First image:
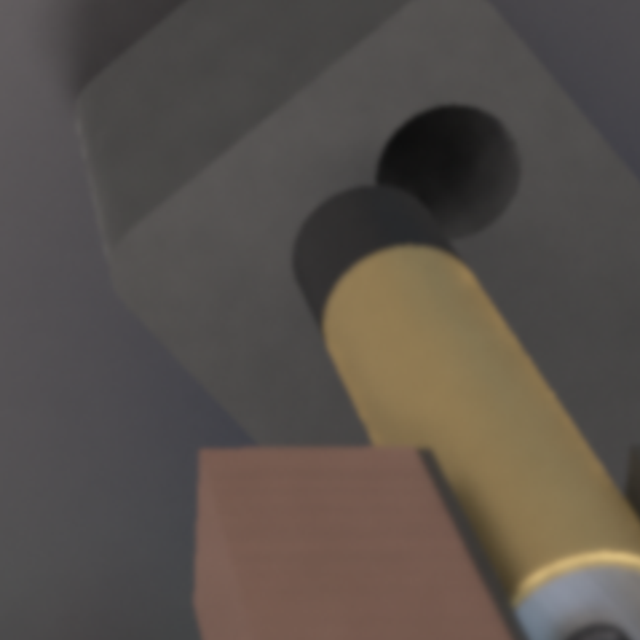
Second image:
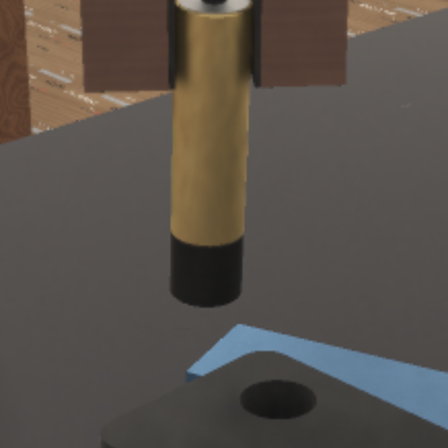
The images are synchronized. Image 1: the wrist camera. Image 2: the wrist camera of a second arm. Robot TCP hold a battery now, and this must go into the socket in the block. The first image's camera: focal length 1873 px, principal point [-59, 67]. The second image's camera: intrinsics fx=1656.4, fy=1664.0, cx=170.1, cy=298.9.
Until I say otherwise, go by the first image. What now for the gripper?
Tilt the battery's tail end 2.3° up in the image, pivoting on its tip. Move the battery 10.7 mm right and 1.1 mm down in the image. Then guide it straight in.
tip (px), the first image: [364, 251]
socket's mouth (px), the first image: [448, 173]
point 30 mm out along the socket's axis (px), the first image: [571, 342]
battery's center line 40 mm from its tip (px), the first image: [564, 599]
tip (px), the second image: [205, 291]
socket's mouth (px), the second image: [278, 399]
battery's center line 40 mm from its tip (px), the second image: [213, 29]
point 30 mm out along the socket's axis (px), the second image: [280, 216]
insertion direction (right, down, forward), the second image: [0.02, 0.89, 0.45]
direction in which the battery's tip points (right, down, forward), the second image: [-0.02, 0.87, 0.49]
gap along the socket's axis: 17.9 mm
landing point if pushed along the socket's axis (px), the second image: [206, 397]
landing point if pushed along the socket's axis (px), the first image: [314, 160]
